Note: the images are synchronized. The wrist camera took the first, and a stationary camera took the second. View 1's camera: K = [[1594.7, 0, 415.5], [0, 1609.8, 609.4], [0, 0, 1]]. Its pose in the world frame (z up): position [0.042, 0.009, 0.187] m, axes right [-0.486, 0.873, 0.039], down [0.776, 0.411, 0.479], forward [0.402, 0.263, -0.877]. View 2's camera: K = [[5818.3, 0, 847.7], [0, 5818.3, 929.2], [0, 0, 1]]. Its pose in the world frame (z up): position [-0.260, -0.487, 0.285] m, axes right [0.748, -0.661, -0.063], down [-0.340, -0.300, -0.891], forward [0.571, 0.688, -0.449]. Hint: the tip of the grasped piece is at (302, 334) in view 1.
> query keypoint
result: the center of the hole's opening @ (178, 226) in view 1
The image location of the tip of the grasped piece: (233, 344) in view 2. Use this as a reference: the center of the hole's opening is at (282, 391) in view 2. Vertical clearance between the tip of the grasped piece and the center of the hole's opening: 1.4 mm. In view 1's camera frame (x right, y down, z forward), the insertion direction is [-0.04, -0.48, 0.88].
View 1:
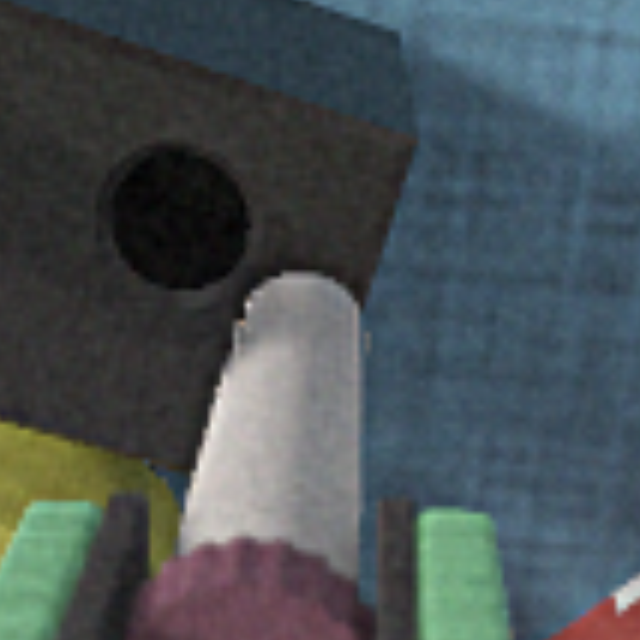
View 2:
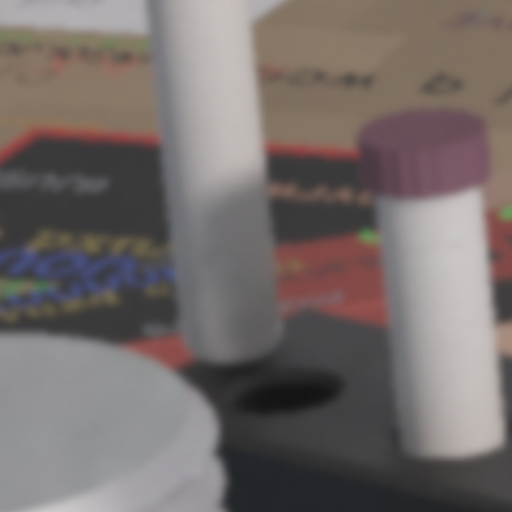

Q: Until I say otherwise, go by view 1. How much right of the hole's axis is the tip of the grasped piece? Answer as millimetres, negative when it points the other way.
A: +12
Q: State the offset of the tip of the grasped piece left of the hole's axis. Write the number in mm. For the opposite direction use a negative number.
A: -12
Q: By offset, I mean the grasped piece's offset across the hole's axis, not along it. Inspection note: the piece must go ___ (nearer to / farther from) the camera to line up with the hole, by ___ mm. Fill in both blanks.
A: Nearer to, 6 mm
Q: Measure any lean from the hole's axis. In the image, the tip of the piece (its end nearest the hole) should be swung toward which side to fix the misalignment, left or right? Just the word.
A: left
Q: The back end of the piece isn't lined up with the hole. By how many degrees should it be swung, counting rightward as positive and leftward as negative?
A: +2°
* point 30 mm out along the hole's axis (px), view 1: (137, 348)
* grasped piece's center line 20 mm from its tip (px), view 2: (215, 177)
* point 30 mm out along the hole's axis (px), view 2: (253, 132)
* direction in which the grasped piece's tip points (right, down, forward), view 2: [0.05, 0.88, 0.48]
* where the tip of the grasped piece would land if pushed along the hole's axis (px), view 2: (234, 356)
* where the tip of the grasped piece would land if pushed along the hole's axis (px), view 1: (302, 329)
